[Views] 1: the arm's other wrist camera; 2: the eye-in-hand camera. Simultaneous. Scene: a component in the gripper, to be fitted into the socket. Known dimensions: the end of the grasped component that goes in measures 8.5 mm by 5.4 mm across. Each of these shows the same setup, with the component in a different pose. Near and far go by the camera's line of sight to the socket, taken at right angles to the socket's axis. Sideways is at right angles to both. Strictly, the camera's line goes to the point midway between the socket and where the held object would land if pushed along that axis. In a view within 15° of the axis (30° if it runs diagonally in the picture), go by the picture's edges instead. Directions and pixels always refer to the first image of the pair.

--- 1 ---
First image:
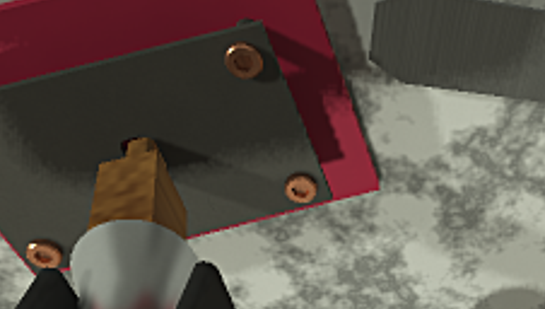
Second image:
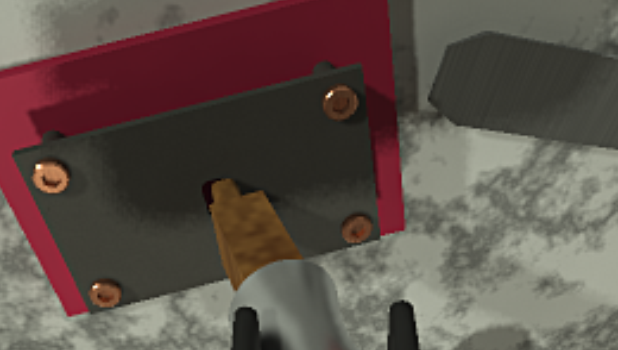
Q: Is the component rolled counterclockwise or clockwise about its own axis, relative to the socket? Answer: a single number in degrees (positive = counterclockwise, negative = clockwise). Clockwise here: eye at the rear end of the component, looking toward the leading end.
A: -3.5
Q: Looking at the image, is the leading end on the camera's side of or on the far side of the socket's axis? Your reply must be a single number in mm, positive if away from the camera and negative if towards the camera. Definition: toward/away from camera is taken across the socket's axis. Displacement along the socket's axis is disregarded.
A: -1
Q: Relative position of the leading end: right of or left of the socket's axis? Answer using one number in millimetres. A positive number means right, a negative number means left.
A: 1
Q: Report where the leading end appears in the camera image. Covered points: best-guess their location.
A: [147, 156]
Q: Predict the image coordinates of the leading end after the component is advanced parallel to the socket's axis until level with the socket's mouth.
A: [148, 154]

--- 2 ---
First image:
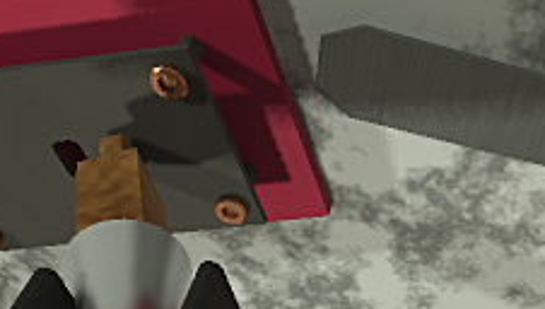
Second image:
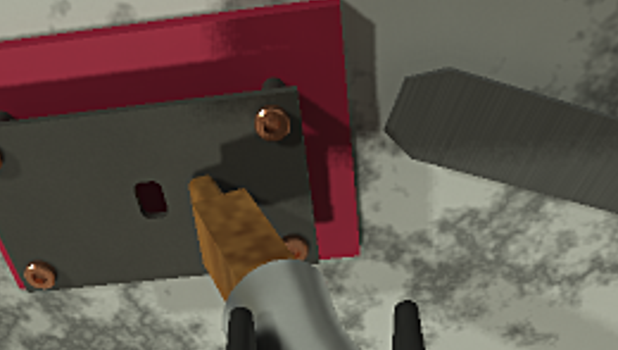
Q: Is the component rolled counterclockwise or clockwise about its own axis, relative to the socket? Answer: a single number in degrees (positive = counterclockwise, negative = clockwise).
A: -3.2
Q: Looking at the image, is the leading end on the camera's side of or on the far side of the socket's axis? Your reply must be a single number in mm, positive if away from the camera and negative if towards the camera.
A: -10
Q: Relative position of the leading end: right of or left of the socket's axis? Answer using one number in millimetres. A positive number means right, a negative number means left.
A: 6
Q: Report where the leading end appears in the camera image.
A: [120, 153]
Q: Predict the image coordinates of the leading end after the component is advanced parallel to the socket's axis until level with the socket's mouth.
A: [123, 149]

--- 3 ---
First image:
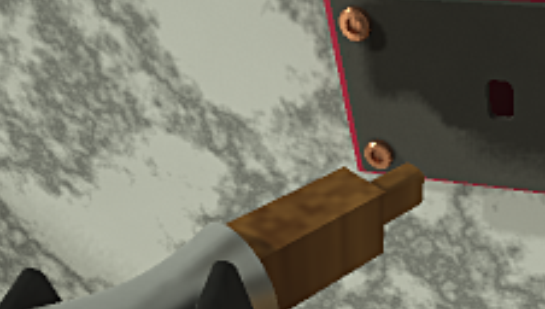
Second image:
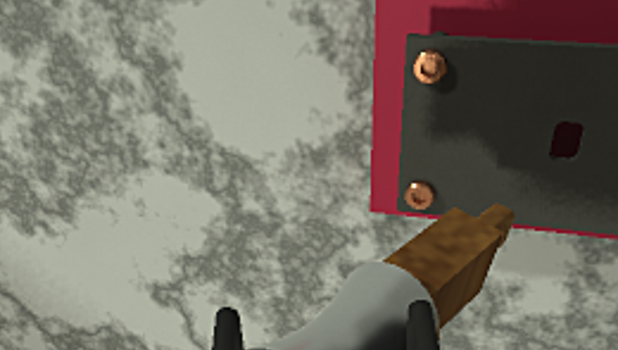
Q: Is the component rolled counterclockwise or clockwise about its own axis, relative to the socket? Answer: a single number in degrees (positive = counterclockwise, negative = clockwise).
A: -10.4
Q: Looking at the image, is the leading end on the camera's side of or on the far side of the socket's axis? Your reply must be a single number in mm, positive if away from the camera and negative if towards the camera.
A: 12
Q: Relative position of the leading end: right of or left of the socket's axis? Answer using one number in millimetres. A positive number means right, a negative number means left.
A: -5
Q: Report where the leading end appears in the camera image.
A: [414, 183]
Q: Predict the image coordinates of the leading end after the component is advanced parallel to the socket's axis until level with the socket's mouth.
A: [453, 127]

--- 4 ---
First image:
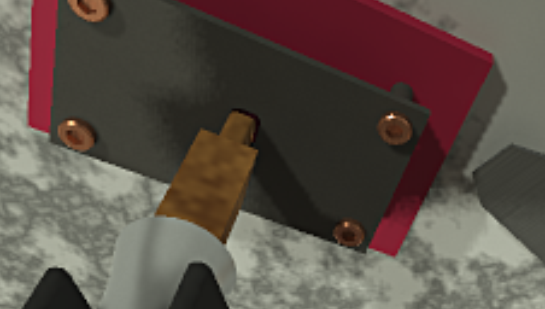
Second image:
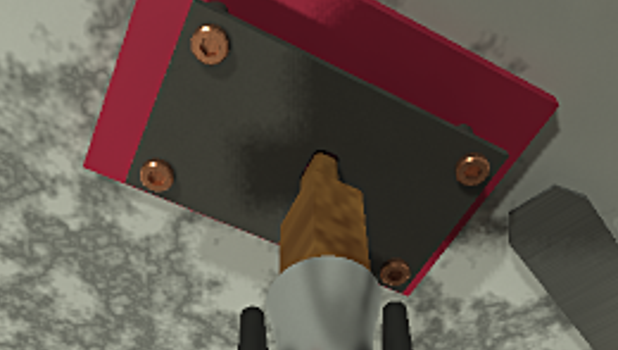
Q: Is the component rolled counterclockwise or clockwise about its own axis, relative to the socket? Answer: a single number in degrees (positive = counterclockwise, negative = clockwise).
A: 0.0
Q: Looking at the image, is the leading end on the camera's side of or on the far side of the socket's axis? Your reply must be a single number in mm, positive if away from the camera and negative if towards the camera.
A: 0
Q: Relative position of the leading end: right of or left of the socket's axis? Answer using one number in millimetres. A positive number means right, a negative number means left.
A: 0
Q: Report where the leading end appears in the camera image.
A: [240, 130]
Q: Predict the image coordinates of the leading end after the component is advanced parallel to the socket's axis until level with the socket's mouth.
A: [241, 128]

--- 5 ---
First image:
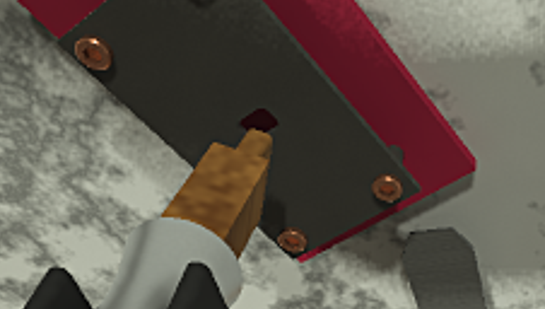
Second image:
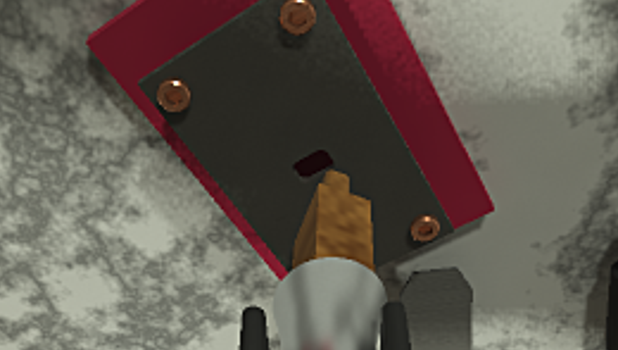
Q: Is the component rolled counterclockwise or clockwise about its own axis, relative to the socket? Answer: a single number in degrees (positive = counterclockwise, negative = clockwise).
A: 38.8
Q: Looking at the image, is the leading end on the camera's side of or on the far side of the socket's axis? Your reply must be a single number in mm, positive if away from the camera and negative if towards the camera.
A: -4
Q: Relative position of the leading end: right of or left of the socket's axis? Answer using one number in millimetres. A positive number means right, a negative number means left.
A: 2
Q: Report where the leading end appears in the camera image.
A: [258, 148]
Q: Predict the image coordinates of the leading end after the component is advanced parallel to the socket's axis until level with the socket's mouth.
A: [272, 115]

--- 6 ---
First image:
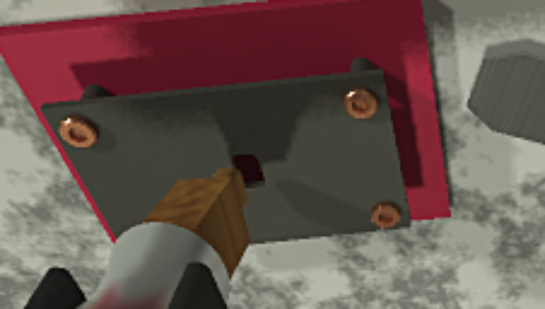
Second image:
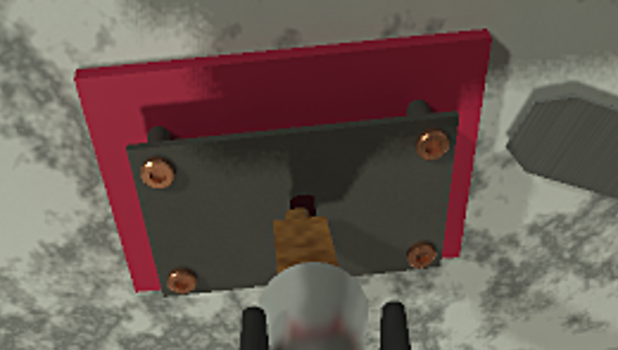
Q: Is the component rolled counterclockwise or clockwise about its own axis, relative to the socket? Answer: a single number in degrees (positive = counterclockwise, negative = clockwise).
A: 0.0
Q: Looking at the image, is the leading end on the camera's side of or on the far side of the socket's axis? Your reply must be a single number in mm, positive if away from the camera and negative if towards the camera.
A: 0
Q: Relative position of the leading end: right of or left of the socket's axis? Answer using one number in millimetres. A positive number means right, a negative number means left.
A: -2
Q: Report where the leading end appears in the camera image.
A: [232, 186]
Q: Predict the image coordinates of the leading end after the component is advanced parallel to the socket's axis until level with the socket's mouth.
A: [237, 166]
